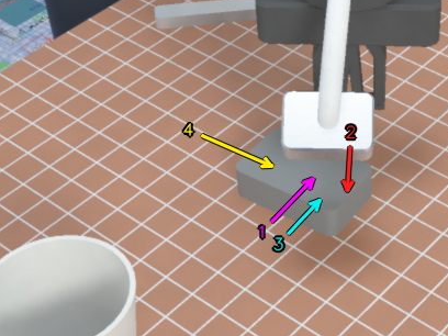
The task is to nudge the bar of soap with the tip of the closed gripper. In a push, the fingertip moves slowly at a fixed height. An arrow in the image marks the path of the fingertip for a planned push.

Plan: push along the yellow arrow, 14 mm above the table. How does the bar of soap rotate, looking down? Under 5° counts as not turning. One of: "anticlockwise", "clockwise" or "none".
none
